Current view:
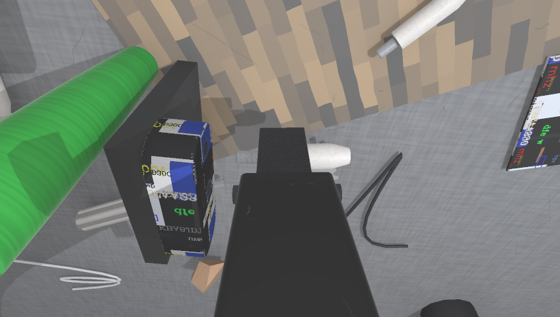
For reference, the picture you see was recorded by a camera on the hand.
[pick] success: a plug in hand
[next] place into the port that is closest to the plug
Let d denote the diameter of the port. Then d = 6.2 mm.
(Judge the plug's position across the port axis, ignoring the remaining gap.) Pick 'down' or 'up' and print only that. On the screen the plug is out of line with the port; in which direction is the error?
down

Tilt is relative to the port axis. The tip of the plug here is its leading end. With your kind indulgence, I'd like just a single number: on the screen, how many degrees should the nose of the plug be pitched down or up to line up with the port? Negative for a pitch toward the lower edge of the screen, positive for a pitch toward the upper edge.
+6.5°

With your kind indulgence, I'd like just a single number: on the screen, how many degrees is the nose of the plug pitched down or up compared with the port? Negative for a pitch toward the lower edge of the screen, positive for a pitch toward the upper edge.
-6.5°

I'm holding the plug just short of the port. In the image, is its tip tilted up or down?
Down

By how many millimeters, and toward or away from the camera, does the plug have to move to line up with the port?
5 mm away from the camera.

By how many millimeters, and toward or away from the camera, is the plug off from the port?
5 mm toward the camera.

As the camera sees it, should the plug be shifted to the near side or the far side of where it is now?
the far side
